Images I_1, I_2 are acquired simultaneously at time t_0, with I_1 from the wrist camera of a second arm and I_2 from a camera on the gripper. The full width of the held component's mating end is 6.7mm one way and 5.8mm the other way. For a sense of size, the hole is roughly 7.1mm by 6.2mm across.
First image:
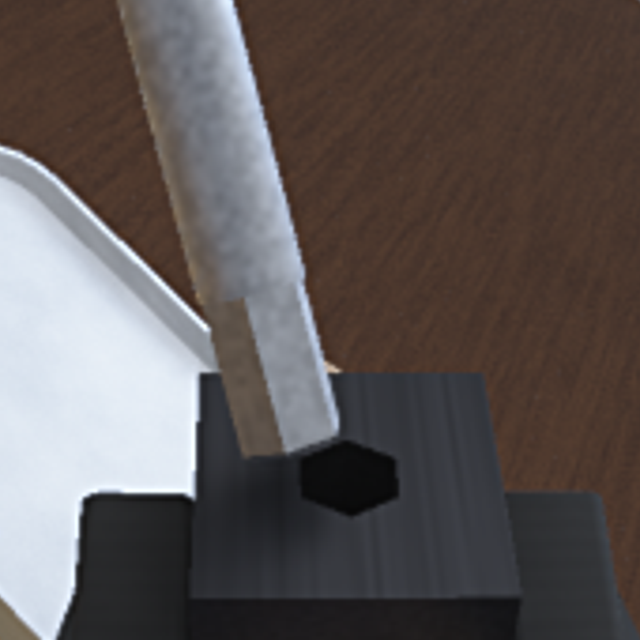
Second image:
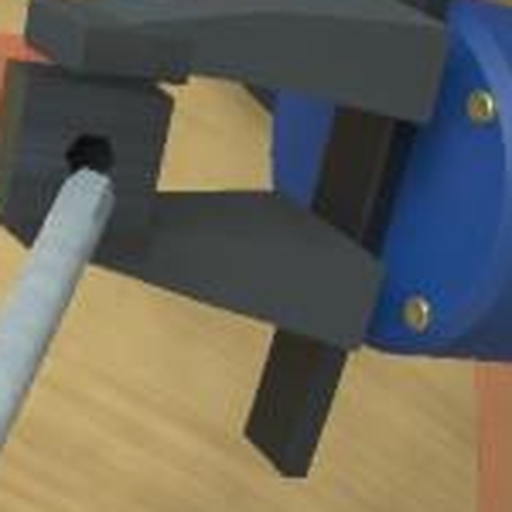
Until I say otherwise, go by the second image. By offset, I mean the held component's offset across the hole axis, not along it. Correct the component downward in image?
No
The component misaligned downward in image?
Yes
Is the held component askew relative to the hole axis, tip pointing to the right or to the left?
Right
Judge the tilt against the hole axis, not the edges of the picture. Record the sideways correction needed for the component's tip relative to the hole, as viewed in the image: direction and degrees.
Left, 30°
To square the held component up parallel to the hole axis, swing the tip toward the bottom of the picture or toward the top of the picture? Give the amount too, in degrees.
Down, 15°
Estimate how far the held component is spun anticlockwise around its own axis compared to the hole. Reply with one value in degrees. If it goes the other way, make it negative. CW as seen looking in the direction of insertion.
-4
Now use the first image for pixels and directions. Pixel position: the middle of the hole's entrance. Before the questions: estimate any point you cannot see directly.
x=349, y=477
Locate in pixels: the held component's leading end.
x=293, y=446
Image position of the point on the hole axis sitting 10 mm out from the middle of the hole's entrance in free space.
x=356, y=353
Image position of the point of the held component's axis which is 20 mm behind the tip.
x=209, y=129
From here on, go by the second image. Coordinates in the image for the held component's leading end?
x=91, y=188
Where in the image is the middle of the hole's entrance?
x=90, y=157
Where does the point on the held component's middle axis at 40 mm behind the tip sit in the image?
x=5, y=367
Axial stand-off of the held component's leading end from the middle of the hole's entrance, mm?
2.6 mm
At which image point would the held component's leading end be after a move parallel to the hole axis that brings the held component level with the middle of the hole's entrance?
x=84, y=181
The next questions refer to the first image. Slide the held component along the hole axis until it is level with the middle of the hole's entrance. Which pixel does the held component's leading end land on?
x=292, y=476
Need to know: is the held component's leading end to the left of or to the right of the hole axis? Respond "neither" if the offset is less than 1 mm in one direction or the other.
Left
